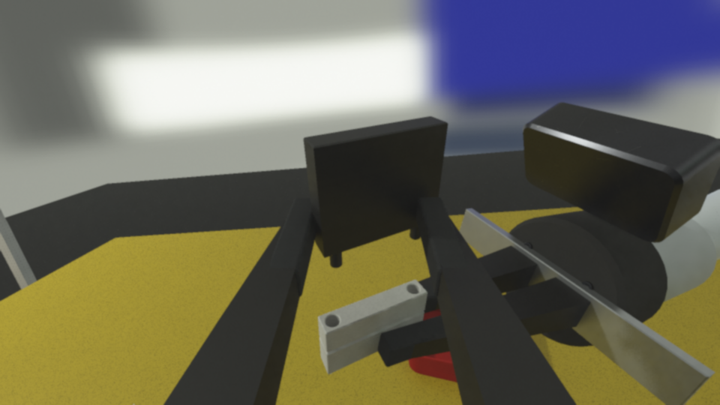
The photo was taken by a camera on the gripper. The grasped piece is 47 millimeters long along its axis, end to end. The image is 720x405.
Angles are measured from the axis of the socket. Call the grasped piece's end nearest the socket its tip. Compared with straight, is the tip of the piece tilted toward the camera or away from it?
The tip is tilted 2° away from the camera.
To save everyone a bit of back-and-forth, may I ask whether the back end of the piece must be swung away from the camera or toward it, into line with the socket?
Away
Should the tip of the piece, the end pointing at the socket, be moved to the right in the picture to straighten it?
No
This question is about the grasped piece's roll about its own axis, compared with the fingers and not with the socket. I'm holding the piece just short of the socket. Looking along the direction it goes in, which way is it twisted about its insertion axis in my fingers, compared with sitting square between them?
Counterclockwise
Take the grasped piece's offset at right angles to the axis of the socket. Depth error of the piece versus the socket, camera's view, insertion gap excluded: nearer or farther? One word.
farther
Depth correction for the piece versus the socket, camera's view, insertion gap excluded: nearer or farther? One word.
nearer
